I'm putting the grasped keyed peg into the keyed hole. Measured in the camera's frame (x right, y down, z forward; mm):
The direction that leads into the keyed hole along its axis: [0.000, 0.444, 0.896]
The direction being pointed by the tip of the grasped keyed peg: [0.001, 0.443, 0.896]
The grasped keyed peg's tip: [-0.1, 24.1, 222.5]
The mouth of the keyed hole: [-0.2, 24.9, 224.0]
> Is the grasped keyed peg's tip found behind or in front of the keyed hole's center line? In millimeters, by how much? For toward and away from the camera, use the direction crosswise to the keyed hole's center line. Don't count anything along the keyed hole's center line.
0.0 mm
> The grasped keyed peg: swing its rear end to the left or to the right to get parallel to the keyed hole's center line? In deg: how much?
Right, 0.1°
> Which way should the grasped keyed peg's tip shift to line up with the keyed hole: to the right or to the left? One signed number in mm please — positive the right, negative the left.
-0.1
